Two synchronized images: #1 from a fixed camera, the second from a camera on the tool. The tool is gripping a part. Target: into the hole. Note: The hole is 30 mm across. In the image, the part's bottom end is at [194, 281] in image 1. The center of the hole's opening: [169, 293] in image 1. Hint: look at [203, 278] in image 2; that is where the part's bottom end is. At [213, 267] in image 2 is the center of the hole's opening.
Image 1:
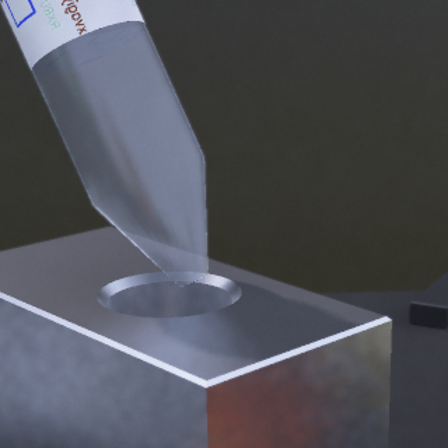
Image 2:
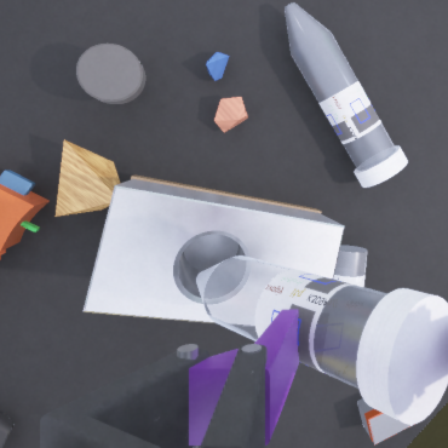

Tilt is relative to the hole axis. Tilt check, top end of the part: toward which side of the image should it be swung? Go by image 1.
Right

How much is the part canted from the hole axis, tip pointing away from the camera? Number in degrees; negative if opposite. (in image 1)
-20

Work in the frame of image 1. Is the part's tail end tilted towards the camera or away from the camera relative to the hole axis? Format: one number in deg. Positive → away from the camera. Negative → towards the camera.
20

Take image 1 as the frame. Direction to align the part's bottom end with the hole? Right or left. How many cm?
left, 0.59 cm

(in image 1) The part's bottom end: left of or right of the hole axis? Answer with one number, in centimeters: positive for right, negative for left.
0.59
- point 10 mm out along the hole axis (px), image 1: [168, 252]
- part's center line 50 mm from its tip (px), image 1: [106, 86]
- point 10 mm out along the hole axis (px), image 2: [213, 272]
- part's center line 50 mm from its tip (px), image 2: [271, 303]
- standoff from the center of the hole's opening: 0.25 cm
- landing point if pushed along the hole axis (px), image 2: [203, 277]
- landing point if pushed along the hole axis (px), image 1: [194, 291]
